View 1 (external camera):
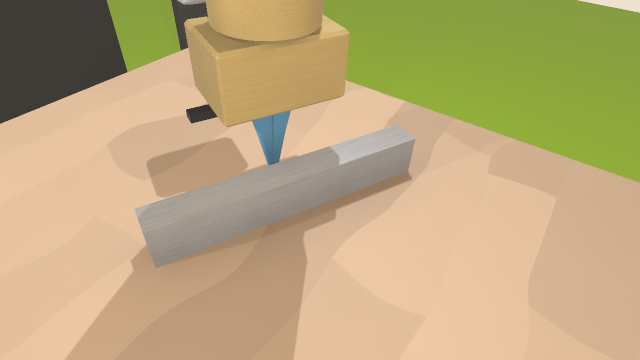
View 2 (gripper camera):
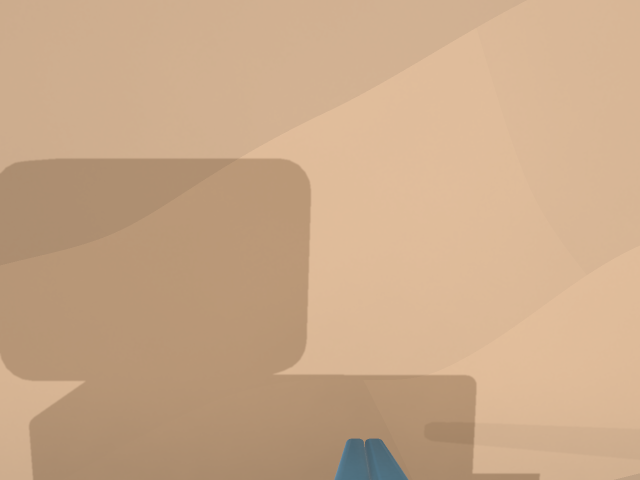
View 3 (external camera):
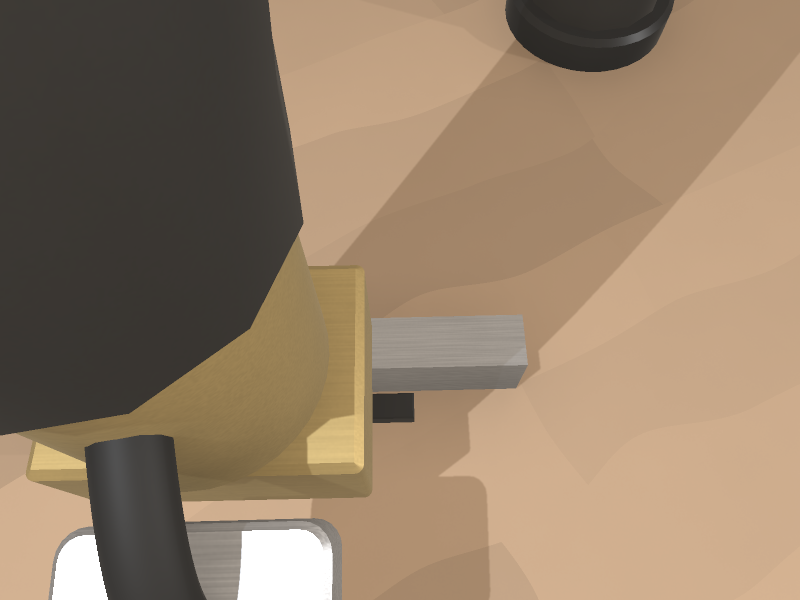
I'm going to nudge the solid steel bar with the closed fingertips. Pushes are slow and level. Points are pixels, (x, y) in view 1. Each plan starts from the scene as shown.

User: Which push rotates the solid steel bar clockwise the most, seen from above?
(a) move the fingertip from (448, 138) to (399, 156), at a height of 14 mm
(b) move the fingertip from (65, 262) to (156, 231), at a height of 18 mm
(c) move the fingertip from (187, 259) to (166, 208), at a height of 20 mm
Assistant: (c)
